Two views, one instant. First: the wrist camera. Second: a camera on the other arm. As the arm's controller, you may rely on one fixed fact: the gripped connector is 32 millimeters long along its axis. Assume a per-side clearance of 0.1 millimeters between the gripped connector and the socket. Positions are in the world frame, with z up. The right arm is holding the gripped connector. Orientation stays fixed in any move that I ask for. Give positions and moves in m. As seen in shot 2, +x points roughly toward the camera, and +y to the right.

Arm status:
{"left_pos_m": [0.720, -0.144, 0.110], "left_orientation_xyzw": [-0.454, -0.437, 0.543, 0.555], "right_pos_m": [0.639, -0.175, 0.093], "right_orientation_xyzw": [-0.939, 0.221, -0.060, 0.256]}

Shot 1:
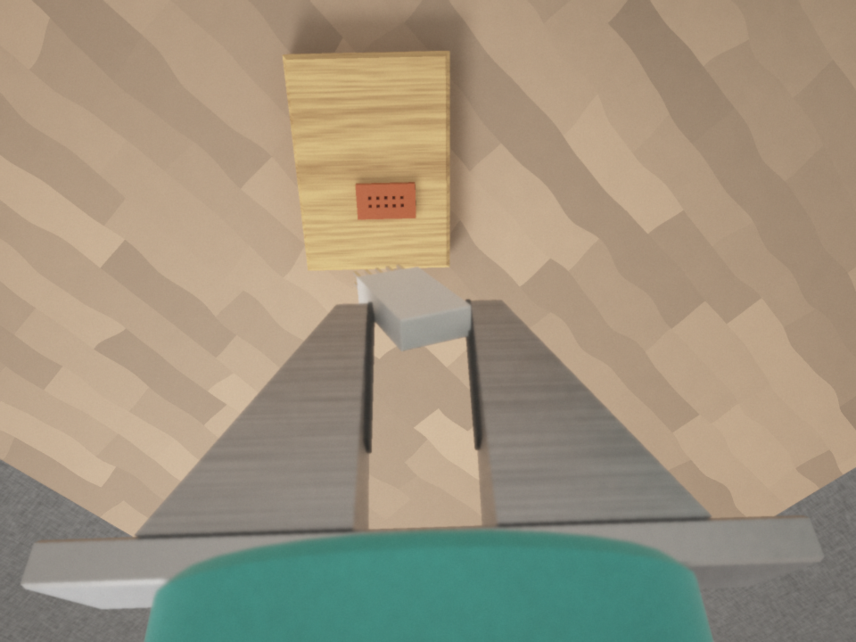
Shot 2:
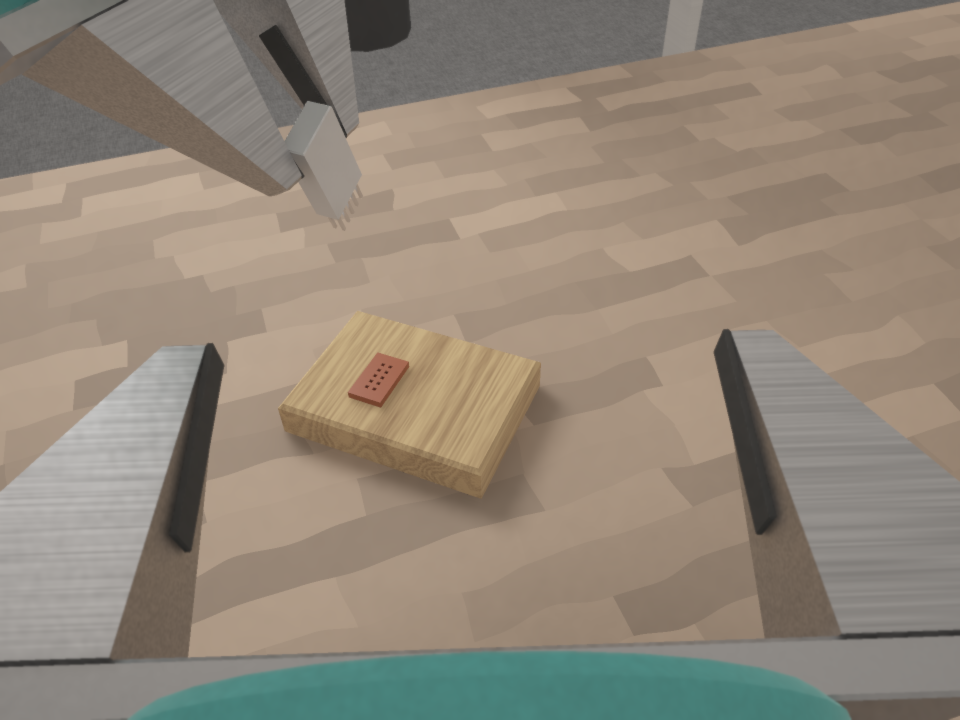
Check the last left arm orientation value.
[-0.454, -0.437, 0.543, 0.555]

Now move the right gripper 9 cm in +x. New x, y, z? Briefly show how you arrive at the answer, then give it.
Now at [0.639, -0.175, 0.093]
Move by [0.090, 0.000, 0.000]
x: 0.639 + 0.090 = 0.729
y: -0.175 + 0.000 = -0.175
z: 0.093 + 0.000 = 0.093
Final answer: [0.729, -0.175, 0.093]
